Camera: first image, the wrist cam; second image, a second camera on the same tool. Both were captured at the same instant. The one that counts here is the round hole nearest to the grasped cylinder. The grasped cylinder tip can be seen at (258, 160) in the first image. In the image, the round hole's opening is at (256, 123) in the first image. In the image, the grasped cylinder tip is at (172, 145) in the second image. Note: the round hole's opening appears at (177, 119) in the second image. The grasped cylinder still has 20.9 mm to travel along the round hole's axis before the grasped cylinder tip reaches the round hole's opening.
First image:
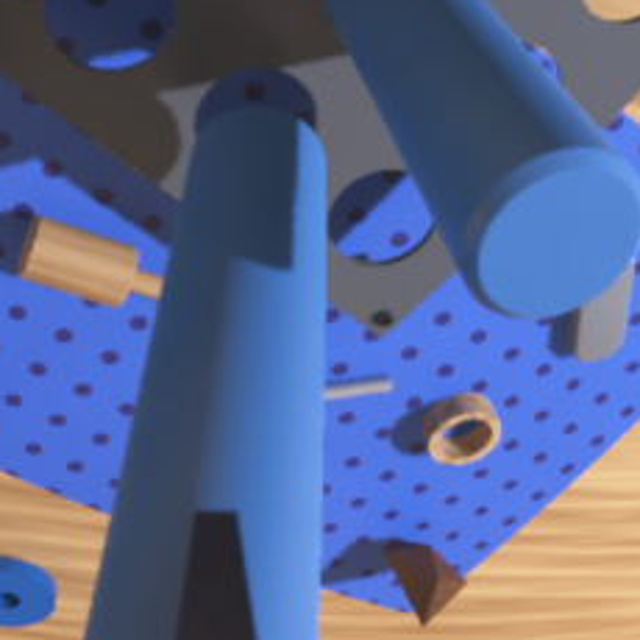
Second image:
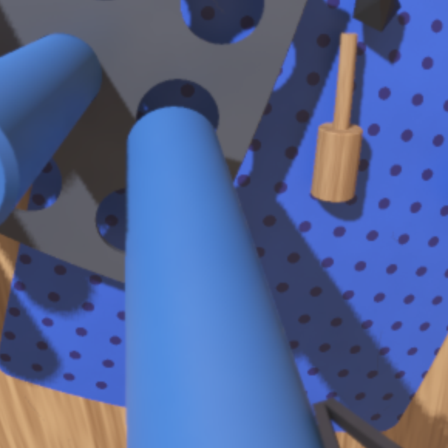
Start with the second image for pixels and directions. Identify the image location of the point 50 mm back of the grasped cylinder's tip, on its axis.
(187, 239)
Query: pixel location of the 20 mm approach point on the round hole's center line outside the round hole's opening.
(176, 135)
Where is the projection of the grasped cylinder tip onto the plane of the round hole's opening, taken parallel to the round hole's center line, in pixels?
(173, 127)
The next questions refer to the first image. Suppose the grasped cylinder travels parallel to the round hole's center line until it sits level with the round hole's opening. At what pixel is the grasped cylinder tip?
(247, 115)
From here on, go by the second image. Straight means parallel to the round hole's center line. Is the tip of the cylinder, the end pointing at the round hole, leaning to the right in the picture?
No
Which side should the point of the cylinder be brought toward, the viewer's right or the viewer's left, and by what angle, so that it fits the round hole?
The viewer's right, 5.7°
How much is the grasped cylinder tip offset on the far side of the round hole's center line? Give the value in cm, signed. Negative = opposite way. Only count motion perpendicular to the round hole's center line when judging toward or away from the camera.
0.30
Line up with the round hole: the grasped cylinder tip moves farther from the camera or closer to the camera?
Closer
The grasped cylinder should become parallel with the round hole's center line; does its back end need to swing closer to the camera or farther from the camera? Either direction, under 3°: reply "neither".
Closer
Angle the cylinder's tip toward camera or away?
away
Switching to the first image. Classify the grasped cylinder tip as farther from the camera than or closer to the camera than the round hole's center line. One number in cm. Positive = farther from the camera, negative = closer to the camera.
-0.28
